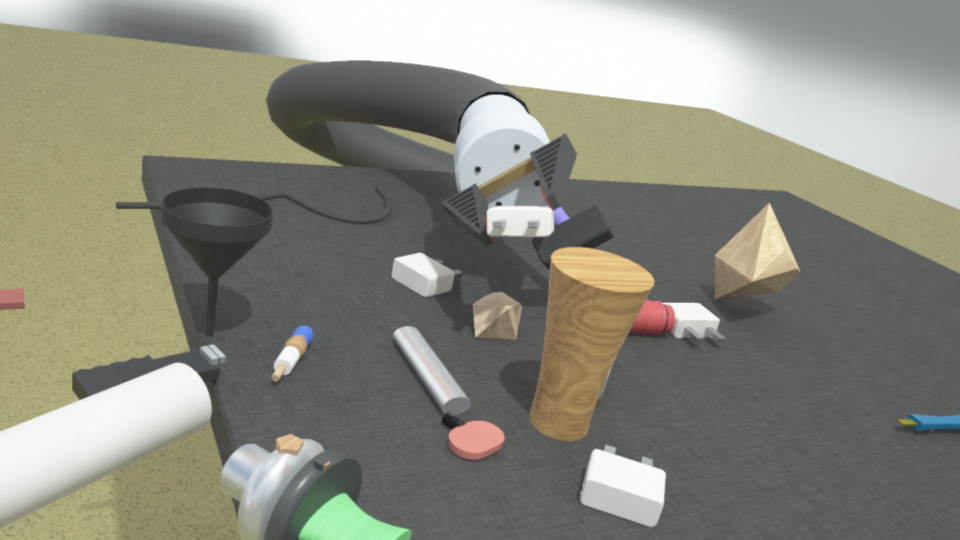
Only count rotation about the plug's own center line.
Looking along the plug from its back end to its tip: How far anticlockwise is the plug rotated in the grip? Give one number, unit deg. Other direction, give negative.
28
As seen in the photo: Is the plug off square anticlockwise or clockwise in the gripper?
clockwise
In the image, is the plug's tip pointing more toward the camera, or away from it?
toward
